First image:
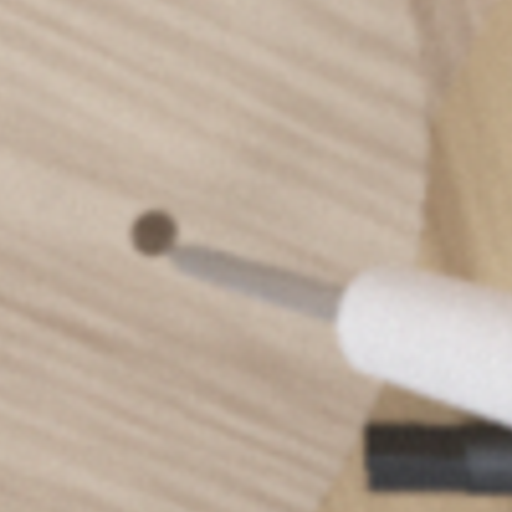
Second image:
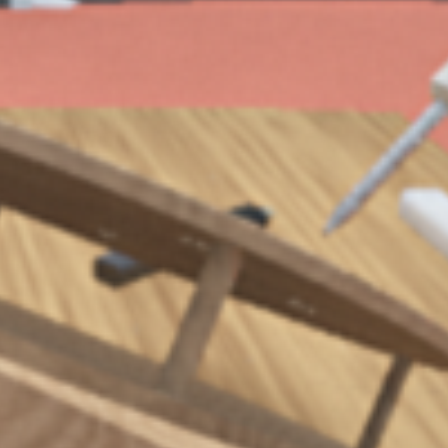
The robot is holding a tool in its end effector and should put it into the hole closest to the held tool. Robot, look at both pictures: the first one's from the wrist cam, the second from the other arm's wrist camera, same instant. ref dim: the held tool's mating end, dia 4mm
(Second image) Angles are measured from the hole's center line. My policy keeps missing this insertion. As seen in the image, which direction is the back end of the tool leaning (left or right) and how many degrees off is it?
Right, 20 degrees
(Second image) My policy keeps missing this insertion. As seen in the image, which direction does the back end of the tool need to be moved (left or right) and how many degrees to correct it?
Left, 20 degrees
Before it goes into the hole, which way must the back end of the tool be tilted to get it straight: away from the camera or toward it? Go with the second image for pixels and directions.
The back end must be tilted 7° toward the camera.
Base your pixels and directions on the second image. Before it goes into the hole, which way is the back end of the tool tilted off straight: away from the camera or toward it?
The back end is tilted 7° away from the camera.
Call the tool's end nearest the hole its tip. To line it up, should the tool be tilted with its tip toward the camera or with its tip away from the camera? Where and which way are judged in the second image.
Tilt it 7° with its tip away from the camera.
